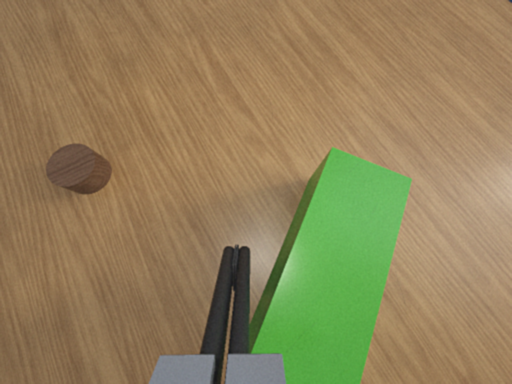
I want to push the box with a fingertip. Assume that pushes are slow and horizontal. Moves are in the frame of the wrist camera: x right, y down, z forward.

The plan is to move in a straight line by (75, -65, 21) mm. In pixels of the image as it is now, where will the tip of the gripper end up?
(337, 163)

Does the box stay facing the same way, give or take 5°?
No
